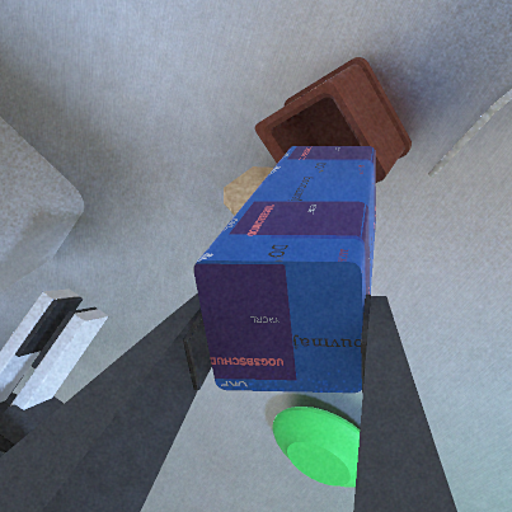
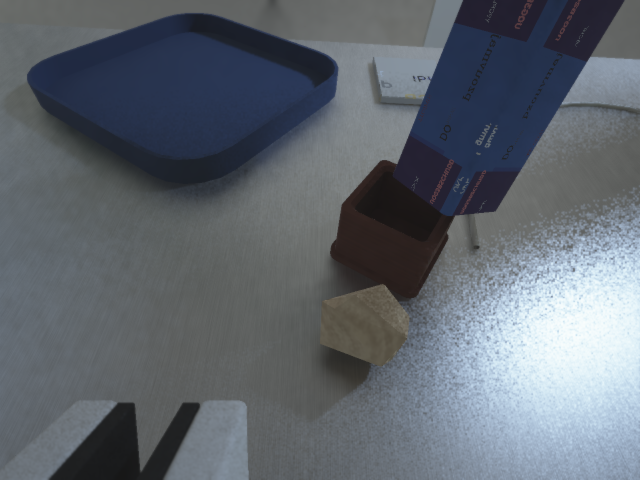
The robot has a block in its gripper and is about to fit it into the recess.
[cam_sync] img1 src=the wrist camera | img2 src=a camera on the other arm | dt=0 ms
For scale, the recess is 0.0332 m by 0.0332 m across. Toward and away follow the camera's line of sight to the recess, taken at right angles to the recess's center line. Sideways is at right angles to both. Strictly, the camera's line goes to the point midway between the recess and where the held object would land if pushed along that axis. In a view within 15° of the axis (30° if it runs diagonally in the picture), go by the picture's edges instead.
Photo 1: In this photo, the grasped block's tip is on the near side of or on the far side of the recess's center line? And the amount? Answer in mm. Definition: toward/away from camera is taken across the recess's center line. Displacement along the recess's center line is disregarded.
0.7 mm to the far side
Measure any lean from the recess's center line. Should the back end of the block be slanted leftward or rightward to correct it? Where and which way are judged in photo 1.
It should be slanted leftward.
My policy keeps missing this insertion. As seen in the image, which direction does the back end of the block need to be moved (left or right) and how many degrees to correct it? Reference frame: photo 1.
Left, 6 degrees
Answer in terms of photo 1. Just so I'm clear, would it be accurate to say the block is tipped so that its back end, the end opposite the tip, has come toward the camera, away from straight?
Yes
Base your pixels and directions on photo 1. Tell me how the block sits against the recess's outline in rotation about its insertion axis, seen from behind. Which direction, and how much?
Clockwise, 30 degrees
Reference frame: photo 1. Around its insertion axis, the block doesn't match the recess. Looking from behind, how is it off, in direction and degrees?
Clockwise by 30°
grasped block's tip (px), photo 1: [333, 187]
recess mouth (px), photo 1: [318, 151]
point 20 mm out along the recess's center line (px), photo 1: [295, 173]
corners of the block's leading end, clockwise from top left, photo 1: [288, 146], [375, 146], [376, 225], [295, 225]
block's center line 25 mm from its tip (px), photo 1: [324, 212]
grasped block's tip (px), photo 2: [443, 192]
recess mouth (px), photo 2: [404, 200]
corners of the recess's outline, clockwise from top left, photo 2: [387, 166], [453, 194], [426, 240], [353, 206]
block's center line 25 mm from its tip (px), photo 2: [473, 133]
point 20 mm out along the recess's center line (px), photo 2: [417, 162]
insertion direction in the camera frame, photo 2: [-0.05, 0.63, 0.77]
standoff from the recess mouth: 9.0 mm
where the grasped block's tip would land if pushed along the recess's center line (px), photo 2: [436, 208]
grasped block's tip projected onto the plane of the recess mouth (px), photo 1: [342, 177]
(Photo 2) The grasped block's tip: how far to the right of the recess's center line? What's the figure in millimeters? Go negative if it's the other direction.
13.8
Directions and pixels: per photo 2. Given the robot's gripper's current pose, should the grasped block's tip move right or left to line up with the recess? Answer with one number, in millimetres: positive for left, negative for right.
13.8
